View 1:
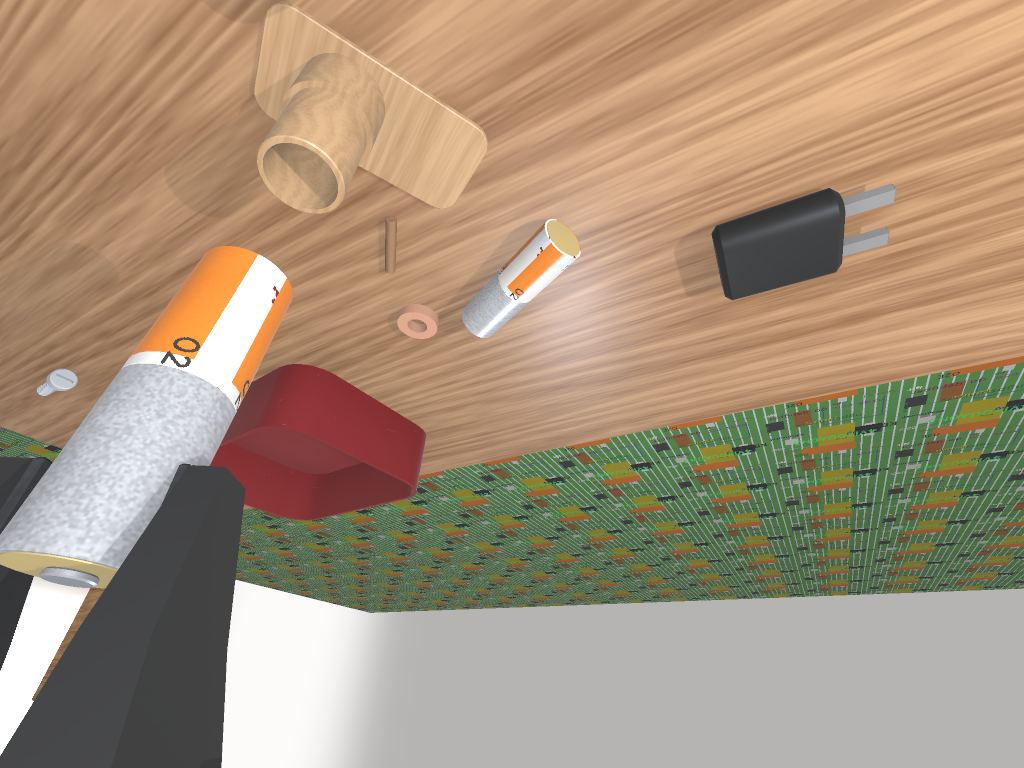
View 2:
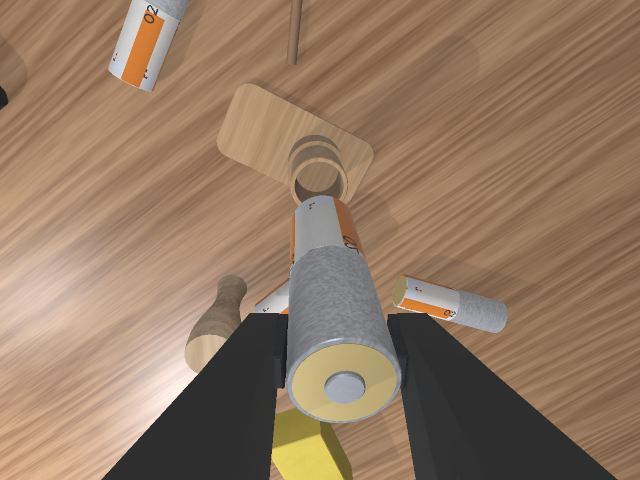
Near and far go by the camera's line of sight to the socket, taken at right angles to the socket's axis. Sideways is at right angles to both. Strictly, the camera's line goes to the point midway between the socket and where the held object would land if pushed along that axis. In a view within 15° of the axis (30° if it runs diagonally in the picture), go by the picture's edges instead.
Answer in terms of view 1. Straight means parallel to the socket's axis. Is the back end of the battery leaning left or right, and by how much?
Left, 1.9°
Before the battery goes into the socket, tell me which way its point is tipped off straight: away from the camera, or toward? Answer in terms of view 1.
Away
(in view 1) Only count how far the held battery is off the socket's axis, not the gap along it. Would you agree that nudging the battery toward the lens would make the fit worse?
Yes
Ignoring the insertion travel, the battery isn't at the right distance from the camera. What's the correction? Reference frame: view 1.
Move it farther from the camera.
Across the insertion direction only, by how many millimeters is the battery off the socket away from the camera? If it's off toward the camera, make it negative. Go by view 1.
-1.3 mm
